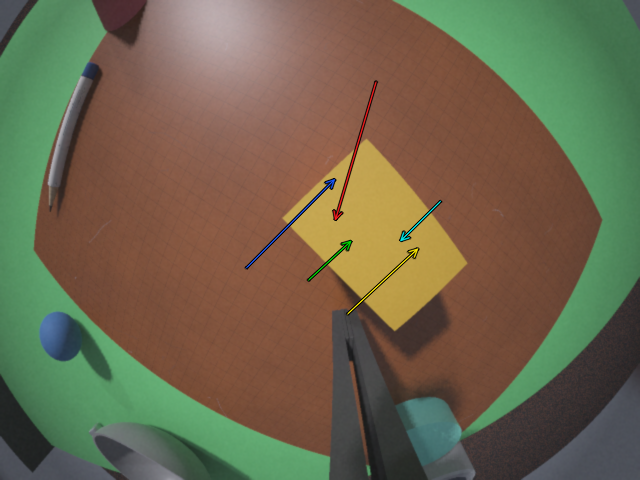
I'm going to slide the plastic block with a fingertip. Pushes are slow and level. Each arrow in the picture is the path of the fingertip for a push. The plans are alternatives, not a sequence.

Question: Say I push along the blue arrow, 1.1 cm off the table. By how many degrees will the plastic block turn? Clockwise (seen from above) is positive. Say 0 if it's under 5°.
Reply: 41

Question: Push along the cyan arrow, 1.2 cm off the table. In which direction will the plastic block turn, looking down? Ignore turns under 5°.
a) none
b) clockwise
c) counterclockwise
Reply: b
